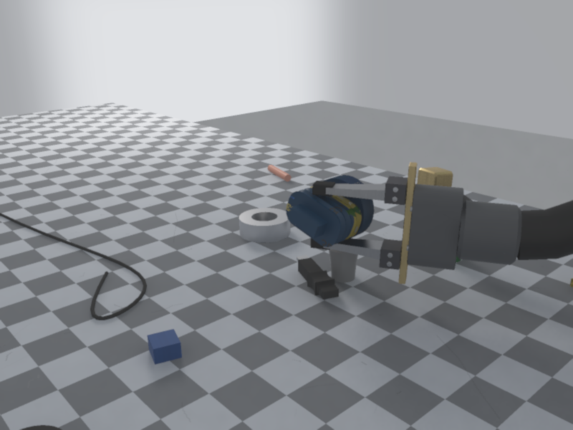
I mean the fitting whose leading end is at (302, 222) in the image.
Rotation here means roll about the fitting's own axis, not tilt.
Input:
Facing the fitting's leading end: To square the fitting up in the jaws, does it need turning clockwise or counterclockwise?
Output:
counterclockwise
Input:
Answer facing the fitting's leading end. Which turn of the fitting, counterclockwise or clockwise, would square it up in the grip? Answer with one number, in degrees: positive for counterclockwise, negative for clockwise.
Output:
19.3
